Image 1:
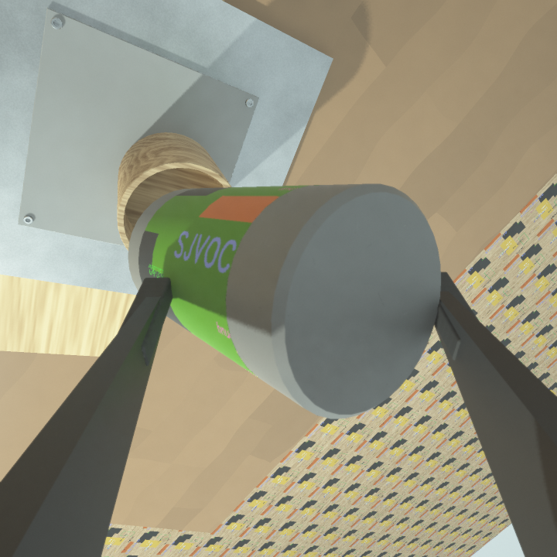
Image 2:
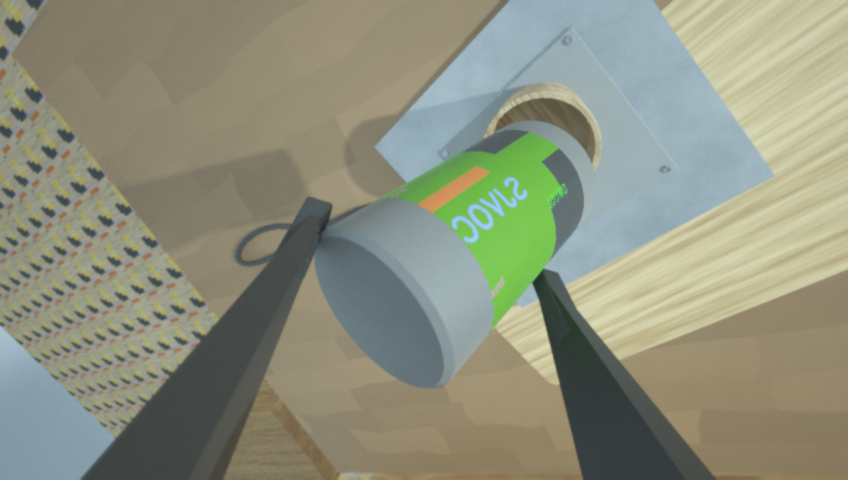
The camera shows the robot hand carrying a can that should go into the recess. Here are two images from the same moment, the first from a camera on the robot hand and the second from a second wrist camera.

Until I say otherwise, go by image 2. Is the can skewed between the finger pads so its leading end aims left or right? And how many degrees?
36° right

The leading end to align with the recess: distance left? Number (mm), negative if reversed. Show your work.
Leading end at [533, 180], recess at [538, 153]
Gap along the axis ≈ 43.9 mm
Pushed straight in, it lands at [536, 158]
Its miss has a component of 1.5 px left
Scale that way ≈ 1.76 px/mm
Offset = 1.5 / 1.76 = 0.9 mm
So: -0.9

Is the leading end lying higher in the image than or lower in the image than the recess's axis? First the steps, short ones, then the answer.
Leading end at [533, 180], recess at [538, 153]
Gap along the axis ≈ 43.9 mm
Pushed straight in, it lands at [536, 158]
Its miss has a component of 5.0 px down in the image
Scale that way ≈ 1.7 px/mm
Offset = 5.0 / 1.7 = 2.9 mm
So: lower

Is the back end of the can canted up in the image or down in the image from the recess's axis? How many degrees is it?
8° down

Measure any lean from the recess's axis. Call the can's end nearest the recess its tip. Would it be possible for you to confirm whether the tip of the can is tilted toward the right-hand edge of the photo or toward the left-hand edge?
It is tilted toward the right-hand edge.

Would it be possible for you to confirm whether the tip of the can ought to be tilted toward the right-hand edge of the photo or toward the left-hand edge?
It ought to be tilted toward the left-hand edge.
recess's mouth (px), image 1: [182, 222]
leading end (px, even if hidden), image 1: [192, 254]
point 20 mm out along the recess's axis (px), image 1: [187, 238]
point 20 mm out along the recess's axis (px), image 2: [537, 162]
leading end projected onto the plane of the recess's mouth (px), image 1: [181, 217]

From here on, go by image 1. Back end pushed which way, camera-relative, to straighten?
Away from the camera.

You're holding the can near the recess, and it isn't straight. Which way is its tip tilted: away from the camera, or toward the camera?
away

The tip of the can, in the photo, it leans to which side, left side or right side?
left

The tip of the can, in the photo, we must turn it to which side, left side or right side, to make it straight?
right
